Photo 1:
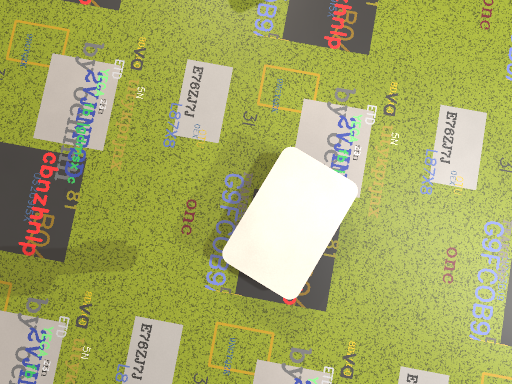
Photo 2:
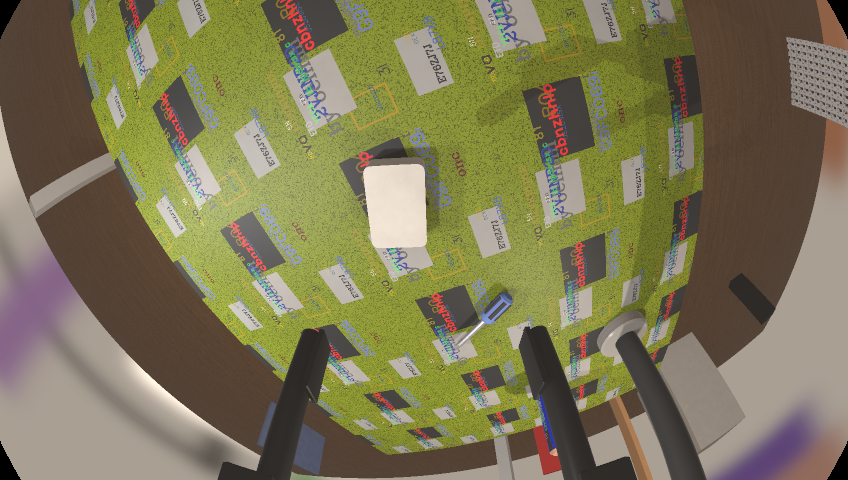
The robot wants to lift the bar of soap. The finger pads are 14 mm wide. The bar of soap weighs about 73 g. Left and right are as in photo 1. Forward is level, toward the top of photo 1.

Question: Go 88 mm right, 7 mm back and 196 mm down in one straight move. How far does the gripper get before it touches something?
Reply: About 163 mm
